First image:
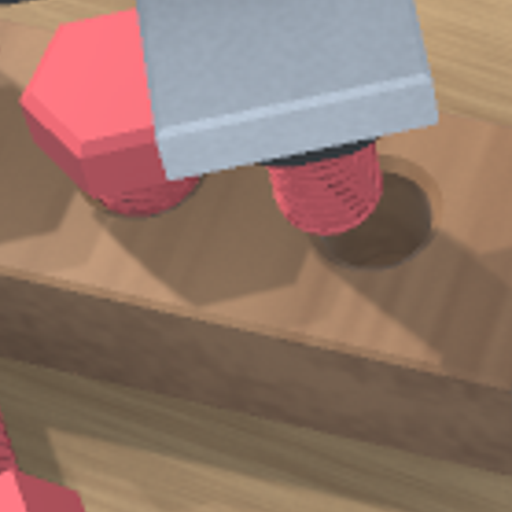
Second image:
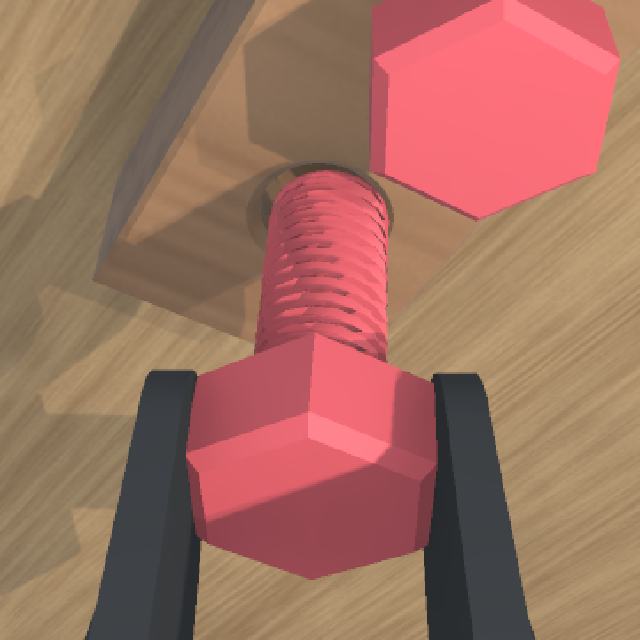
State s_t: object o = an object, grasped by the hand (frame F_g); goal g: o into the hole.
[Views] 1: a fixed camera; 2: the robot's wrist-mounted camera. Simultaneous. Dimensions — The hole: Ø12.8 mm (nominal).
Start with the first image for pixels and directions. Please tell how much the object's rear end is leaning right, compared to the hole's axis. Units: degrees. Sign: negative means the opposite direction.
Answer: 0.0
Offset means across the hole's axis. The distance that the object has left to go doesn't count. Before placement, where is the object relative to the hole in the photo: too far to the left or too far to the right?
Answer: It's too far to the left.
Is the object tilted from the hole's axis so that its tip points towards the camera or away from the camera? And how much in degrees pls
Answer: 1.8 degrees away
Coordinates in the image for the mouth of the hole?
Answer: (374, 212)
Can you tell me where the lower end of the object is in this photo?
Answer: (329, 191)
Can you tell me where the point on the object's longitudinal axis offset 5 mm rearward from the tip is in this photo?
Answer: (324, 167)
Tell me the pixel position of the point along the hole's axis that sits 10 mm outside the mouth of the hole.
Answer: (364, 161)
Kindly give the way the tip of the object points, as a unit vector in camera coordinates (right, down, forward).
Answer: [0.01, 0.62, 0.78]
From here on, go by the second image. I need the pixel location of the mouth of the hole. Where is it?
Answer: (319, 219)
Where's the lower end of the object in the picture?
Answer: (329, 214)
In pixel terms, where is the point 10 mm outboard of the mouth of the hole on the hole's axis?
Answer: (318, 284)
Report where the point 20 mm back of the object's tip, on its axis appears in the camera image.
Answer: (319, 362)
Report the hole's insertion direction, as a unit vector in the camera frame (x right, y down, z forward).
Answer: [0.02, -0.69, 0.72]
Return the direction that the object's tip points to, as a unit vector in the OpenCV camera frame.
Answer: [0.05, -0.69, 0.72]
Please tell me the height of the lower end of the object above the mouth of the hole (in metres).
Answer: 0.0043
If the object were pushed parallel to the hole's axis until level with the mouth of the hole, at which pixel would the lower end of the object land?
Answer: (329, 187)
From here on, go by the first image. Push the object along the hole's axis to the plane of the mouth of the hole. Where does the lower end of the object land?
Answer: (334, 213)
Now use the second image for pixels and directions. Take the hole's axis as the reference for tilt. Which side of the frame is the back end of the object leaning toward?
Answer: Left
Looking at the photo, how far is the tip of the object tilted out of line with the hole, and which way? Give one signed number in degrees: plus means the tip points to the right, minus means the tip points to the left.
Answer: 1.8°
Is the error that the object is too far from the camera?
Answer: No
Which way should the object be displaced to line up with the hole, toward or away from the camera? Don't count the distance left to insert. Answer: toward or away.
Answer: away
